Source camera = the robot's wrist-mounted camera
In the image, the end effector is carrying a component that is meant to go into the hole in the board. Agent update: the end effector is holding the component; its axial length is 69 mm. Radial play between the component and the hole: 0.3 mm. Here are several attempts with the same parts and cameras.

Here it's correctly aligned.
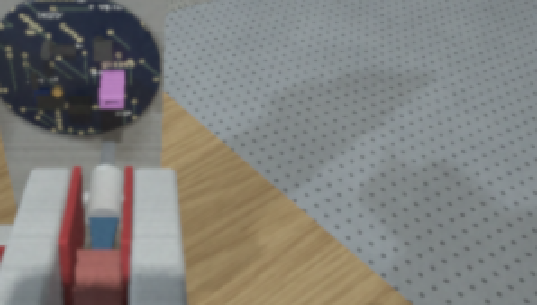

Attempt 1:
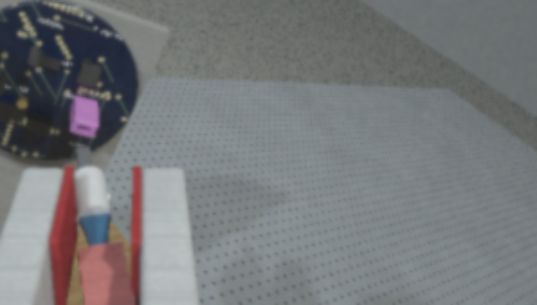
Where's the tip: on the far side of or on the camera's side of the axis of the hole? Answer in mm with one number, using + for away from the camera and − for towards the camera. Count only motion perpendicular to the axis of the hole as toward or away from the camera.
+1.2
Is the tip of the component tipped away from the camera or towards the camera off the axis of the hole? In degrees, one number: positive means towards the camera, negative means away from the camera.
+3
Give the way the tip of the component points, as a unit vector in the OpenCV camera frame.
[-0.19, -0.56, 0.81]

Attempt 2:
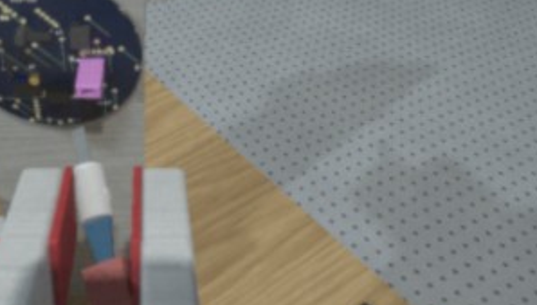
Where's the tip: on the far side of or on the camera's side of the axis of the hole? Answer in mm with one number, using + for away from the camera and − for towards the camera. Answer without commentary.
+1.0
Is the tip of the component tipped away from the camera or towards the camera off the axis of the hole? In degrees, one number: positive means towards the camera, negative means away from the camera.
+15
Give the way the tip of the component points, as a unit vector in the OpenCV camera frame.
[-0.24, -0.82, 0.52]

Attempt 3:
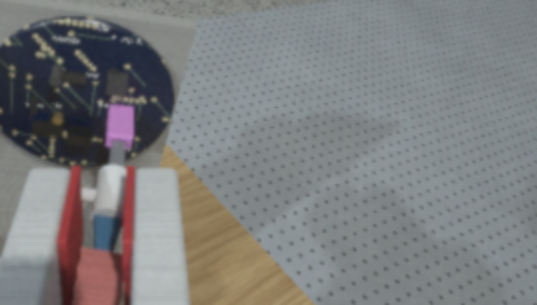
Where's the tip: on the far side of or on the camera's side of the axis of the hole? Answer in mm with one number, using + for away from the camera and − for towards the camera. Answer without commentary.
-0.1
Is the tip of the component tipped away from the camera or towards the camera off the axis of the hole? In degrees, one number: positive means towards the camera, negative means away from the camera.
+1
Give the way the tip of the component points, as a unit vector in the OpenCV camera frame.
[0.07, -0.64, 0.77]

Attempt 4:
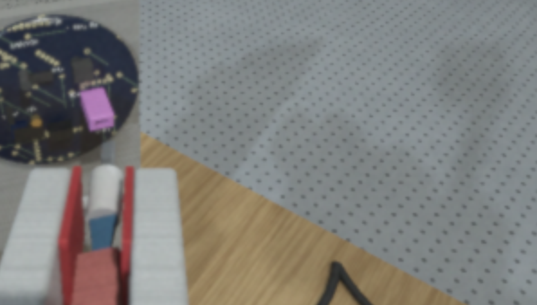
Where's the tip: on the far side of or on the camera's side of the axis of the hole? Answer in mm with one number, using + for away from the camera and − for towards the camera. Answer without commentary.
-1.3
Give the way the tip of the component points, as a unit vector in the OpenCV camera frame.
[0.00, -0.63, 0.77]

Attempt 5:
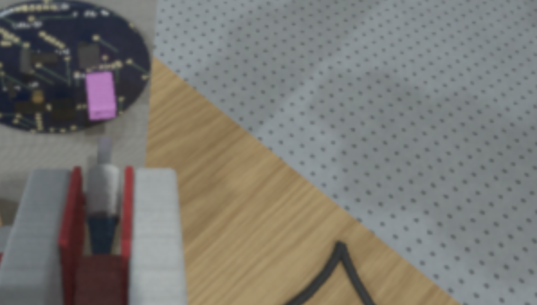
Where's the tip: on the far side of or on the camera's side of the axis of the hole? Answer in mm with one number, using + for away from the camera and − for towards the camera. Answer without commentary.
+3.9
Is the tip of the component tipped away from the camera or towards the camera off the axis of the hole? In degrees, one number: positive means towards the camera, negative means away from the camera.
-7
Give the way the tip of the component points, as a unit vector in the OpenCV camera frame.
[-0.02, -0.70, 0.71]

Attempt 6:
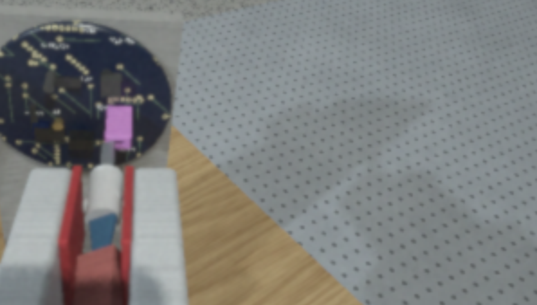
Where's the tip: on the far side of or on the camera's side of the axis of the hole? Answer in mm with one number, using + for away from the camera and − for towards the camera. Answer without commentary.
+0.3
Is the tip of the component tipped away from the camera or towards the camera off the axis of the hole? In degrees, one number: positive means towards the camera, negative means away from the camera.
0
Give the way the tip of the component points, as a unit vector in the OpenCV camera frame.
[0.00, -0.63, 0.78]

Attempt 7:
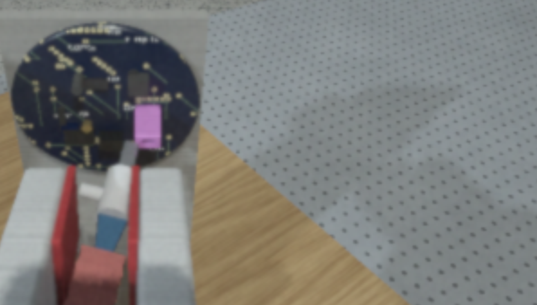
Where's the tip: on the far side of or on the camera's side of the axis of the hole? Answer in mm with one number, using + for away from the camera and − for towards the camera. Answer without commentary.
+0.1
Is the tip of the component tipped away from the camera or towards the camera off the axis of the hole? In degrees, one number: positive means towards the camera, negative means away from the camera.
0
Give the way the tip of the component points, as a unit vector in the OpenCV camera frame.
[0.16, -0.63, 0.76]
